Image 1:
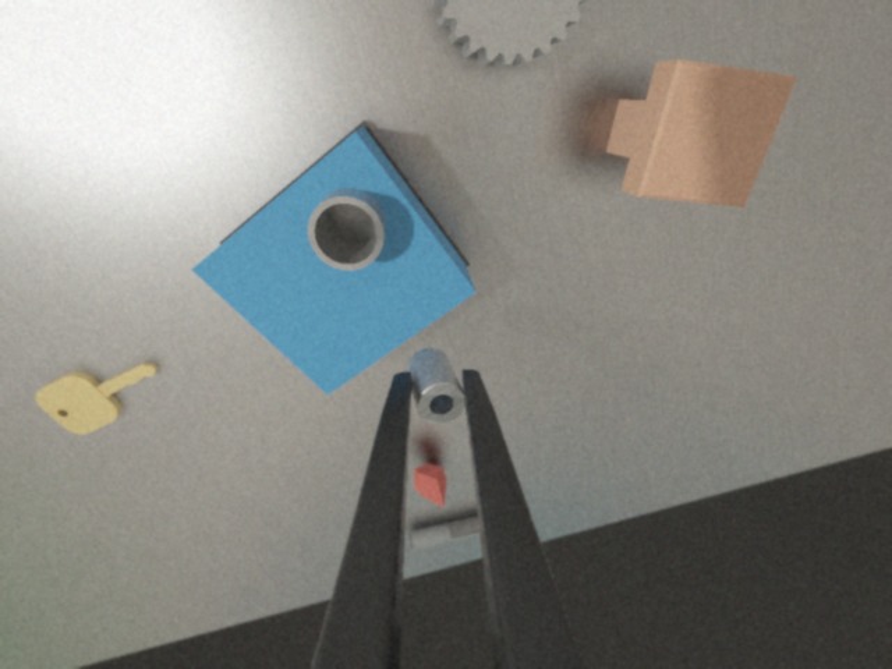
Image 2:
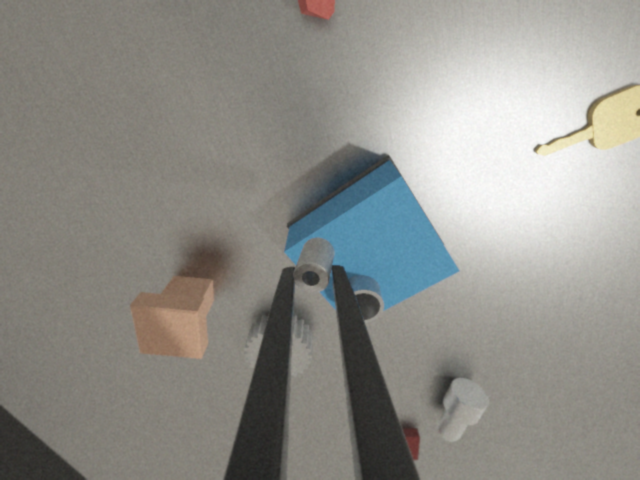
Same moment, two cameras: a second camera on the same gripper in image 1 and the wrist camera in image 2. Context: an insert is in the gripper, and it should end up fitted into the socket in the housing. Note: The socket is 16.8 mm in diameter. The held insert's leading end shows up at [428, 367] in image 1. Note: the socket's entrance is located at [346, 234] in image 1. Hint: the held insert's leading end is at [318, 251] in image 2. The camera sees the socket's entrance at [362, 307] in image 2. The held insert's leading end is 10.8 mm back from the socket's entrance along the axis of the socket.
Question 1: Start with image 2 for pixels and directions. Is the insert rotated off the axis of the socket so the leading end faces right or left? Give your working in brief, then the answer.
Leading end at [318, 251]
10 mm back along its center line: [314, 265]
If it were straight, that would be at [318, 265]
The difference has a component of 3.4 px left
At about 2.68 px/mm, that's 3.4 / 2.68 = 1.3 mm
Its rear end leans asin(1.3 / 10) = 7° that way, so its leading end points right
Final answer: Right
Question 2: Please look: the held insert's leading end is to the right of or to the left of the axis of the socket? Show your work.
Leading end at [318, 251], socket at [362, 307]
Gap along the axis ≈ 10.8 mm
Pushed straight in, it lands at [318, 239]
Its miss has a component of 37.8 px left
Scale that way ≈ 2.2 px/mm
Offset = 37.8 / 2.2 = 17.2 mm
Final answer: Left
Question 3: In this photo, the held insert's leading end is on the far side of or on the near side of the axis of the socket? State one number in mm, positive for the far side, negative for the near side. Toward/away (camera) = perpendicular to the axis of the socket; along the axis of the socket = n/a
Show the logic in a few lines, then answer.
Image 2: leading end at [318, 251], socket at [362, 307]
Image 1: leading end at [428, 367], socket at [346, 234]
Let g be the gap along the axis, d the offset away from image 2's camera, and s the offset to the right in image 2
s ≈ -17.2 mm
In image 2 it looks -23.8 mm out along the axis: 0.64 g + 0.76 d + 0.06 s = -23.8
In image 1 it looks 25.4 mm out along the axis: 0.29 g - 0.8 d + 0.52 s = 25.4
Solving: g = 10.8 mm, d = -39.0 mm
Final answer: -39.0
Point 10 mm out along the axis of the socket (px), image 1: [341, 245]
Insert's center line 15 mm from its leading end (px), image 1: [438, 396]
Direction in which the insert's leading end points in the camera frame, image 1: [-0.21, -0.45, 0.87]
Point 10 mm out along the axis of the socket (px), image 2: [365, 321]
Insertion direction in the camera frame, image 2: [0.01, -0.47, 0.88]
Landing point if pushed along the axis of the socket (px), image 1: [426, 349]
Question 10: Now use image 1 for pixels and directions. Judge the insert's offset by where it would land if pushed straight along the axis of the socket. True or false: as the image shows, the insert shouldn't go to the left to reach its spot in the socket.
False
